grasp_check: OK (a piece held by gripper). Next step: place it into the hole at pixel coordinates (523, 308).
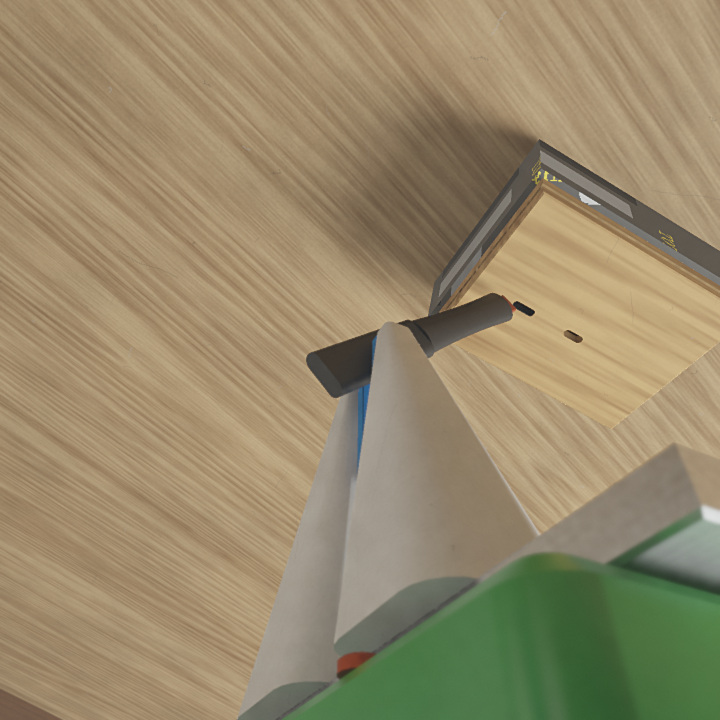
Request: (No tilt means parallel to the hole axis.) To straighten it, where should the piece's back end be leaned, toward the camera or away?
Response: It should be leaned away from the camera.

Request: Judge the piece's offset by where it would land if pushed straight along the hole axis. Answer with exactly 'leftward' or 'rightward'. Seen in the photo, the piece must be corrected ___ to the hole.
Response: rightward

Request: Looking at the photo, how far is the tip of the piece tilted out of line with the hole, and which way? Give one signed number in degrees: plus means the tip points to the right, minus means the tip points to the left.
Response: 26.9°

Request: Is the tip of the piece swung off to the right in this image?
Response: Yes.

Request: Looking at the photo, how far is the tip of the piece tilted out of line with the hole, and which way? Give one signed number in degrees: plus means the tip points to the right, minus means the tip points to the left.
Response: 26.9°

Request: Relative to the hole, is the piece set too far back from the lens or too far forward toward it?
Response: Too far forward toward the lens, 4.1 mm.
